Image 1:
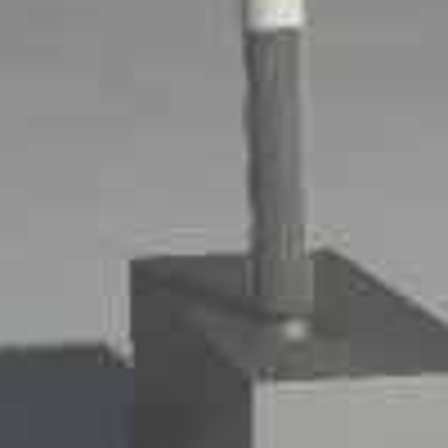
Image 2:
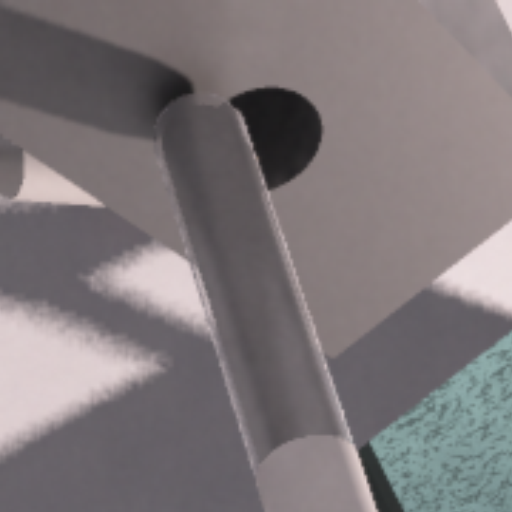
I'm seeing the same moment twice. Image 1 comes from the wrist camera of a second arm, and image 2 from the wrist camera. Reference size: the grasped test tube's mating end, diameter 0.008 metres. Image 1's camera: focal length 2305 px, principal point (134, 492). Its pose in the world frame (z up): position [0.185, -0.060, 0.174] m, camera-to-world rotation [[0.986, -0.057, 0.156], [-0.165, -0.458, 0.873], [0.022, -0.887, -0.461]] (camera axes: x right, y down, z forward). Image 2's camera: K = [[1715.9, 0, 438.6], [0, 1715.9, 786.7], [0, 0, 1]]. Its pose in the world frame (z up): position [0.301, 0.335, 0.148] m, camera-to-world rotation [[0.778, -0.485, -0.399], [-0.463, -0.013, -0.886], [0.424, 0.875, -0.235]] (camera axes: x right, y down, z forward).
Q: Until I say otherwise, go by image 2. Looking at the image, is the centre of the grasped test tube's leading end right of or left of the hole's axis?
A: Left
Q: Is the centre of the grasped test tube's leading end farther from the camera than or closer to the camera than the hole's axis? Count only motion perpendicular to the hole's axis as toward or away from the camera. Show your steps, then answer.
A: Image 2: leading end at (196, 127), hole at (259, 142)
Image 1: leading end at (281, 310), hole at (307, 330)
Let g be the gap along the axis, d the offset away from image 2's camera, and s the offset to the right in image 2
s ≈ -4.6 mm
In image 2 it looks -3.0 mm out along the axis: 0.7 g + 0.71 d + 0.01 s = -3.0
In image 1 it looks 2.5 mm out along the axis: 0.98 g - 0.2 d - 0.04 s = 2.5
Solving: g = 1.3 mm, d = -5.4 mm
Answer: Closer
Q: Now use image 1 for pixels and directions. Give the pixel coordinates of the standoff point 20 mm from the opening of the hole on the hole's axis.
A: (308, 176)
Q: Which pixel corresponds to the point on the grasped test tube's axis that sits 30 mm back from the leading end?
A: (274, 82)
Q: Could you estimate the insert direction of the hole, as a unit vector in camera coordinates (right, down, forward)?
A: [0.01, 0.96, 0.27]
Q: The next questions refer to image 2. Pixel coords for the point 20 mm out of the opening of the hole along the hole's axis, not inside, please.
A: (324, 308)
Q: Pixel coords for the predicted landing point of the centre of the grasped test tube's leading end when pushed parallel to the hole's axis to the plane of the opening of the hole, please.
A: (192, 116)
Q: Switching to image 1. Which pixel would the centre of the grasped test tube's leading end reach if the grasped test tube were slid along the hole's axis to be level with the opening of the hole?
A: (281, 320)
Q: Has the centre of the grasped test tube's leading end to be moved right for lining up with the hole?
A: Yes
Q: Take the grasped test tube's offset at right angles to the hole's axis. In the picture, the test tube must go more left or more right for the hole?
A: More right
